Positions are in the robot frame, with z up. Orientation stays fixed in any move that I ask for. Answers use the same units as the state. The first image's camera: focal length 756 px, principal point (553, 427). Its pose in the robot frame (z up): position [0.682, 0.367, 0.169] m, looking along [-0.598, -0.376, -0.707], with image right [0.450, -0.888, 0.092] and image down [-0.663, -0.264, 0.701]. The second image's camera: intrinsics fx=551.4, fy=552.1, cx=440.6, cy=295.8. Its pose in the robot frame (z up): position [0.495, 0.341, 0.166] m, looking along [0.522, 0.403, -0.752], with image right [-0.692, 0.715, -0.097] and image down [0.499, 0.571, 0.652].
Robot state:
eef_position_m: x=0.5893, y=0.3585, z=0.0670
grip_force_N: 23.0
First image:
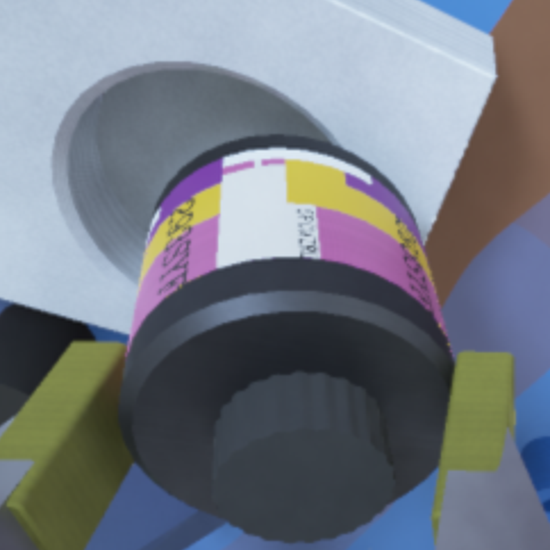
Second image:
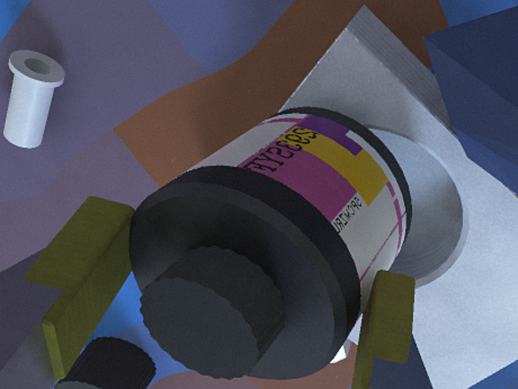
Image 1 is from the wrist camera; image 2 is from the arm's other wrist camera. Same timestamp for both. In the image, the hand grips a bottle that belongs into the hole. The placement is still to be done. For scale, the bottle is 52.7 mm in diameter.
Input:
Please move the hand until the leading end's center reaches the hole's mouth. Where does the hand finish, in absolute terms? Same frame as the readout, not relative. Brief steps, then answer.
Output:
Now at x=0.5893, y=0.3585, z=0.0670
Move by x=-0.0004, y=0.0151, z=-0.0043
x: 0.5893 - 0.0004 = 0.5889
y: 0.3585 + 0.0151 = 0.3736
z: 0.0670 - 0.0043 = 0.0627
Answer: x=0.5889, y=0.3736, z=0.0627
